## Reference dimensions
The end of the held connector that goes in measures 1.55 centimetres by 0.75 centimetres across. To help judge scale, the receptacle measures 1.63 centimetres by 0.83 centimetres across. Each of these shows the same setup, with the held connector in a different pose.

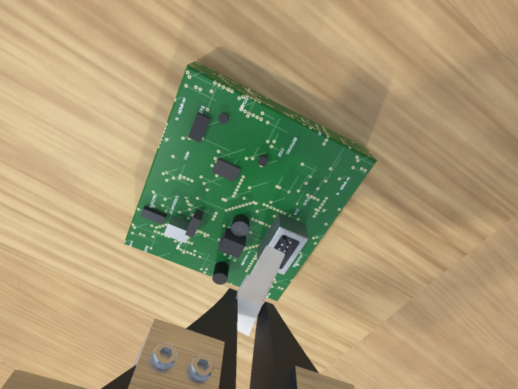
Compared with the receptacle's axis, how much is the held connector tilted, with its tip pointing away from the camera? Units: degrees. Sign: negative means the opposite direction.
-3

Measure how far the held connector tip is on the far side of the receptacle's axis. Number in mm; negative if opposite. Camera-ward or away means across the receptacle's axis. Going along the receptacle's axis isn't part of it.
-4.2

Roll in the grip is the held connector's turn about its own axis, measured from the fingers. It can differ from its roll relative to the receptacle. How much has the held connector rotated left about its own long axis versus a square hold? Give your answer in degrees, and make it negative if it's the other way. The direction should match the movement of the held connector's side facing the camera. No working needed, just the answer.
12

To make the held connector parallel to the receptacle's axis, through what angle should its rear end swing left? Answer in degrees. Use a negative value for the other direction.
-21

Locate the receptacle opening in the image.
(282, 252)

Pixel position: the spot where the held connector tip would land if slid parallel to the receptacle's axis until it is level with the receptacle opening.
(270, 244)

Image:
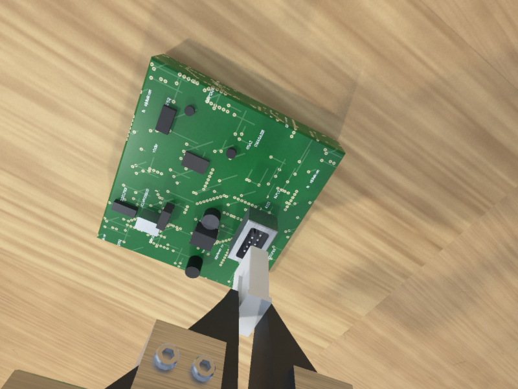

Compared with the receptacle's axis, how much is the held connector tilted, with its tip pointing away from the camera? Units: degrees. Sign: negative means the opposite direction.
0

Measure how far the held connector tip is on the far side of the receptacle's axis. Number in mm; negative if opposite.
0.0

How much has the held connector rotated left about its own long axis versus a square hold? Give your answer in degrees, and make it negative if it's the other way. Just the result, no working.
0

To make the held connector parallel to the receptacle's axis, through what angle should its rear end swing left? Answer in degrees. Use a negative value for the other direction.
0

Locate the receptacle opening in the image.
(252, 245)

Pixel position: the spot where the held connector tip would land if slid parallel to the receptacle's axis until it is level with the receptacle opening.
(252, 245)

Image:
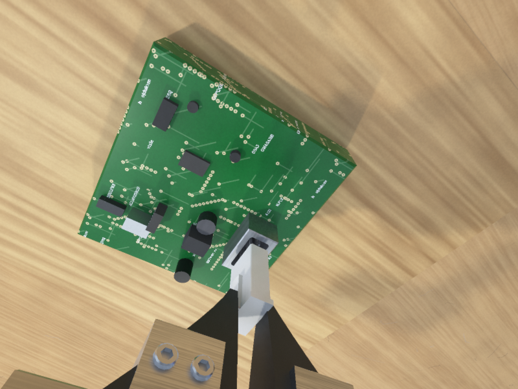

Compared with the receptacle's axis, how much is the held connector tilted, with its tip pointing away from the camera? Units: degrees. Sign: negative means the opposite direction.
0

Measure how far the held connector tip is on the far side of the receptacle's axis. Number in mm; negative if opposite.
0.0

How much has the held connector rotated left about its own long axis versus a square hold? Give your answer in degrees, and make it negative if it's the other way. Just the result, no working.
-5

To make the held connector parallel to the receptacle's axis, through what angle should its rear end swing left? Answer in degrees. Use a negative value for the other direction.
0

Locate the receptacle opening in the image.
(249, 255)

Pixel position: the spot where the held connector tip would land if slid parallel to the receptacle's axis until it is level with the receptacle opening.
(249, 255)

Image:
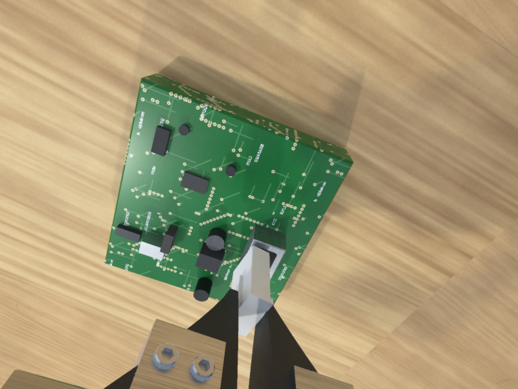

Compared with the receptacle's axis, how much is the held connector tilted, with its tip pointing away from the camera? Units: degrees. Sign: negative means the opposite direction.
-1

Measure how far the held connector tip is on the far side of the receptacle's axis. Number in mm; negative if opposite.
-2.2

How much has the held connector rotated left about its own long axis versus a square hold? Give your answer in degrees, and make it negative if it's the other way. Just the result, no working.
-5

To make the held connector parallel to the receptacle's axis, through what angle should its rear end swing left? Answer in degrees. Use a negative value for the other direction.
2

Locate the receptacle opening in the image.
(259, 265)

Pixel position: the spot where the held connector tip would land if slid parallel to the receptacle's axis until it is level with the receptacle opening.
(251, 260)

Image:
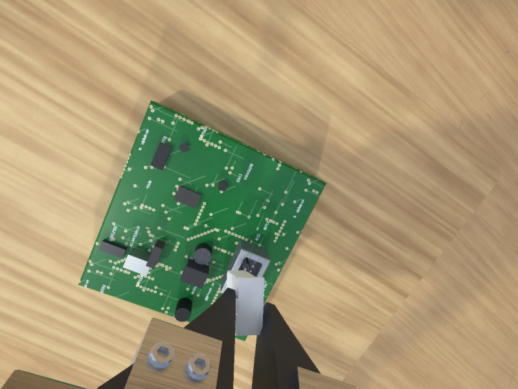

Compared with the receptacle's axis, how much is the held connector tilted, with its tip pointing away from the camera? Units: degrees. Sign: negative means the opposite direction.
19

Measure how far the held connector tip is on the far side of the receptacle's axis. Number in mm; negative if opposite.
0.6

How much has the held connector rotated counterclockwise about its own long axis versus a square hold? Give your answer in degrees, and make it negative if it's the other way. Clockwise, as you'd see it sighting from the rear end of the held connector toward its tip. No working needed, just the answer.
19

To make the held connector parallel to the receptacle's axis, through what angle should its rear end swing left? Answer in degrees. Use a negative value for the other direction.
10

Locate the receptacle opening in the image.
(245, 277)

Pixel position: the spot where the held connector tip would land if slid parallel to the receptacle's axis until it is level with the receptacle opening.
(235, 279)

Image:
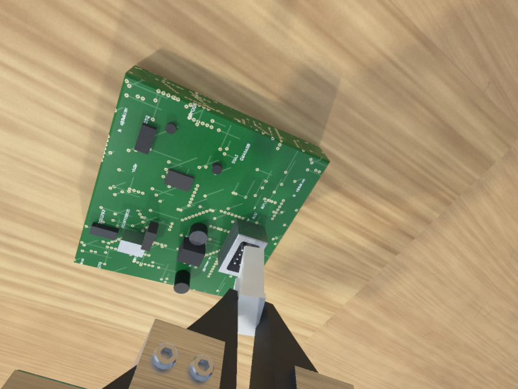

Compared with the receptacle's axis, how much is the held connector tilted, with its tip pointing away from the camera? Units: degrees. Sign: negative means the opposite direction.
4

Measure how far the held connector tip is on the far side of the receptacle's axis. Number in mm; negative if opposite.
-4.6

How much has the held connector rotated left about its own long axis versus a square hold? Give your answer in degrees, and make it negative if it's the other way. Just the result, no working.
15

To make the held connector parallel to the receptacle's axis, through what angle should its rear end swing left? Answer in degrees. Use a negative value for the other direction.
-8

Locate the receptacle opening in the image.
(242, 258)

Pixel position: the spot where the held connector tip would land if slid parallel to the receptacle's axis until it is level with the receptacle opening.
(248, 248)

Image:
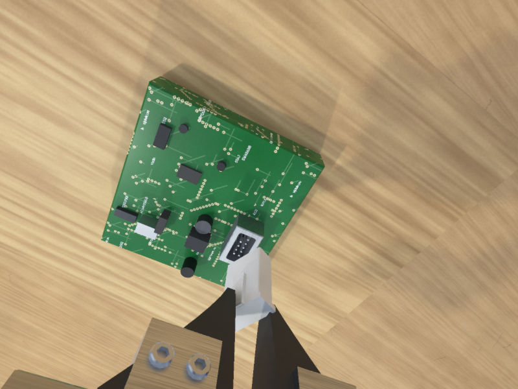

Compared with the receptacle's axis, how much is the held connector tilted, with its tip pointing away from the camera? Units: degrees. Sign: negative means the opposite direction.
1

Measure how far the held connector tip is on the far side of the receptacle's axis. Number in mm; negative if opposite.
-10.7

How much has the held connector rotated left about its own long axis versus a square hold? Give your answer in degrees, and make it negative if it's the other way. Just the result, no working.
-28

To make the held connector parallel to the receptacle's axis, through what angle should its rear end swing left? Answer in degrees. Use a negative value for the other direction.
1

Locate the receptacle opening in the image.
(240, 249)

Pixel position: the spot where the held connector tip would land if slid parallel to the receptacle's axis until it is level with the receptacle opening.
(252, 230)
